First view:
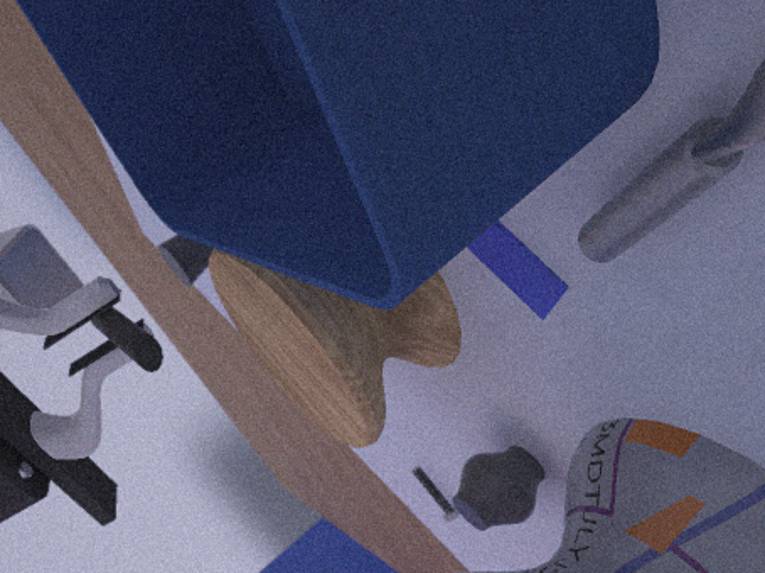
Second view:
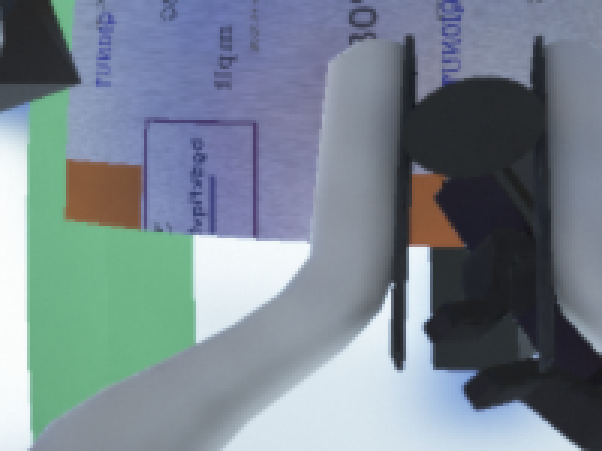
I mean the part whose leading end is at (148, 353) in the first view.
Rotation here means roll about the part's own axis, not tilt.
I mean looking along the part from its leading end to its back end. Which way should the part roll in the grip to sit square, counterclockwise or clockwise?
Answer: counterclockwise
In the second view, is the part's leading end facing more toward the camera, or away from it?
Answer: away
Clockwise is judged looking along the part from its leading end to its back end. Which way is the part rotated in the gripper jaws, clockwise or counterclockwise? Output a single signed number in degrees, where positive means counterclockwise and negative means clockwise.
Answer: -16
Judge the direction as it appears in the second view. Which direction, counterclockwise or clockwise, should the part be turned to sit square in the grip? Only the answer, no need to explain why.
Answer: clockwise
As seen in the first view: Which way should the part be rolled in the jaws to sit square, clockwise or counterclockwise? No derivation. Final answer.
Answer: counterclockwise
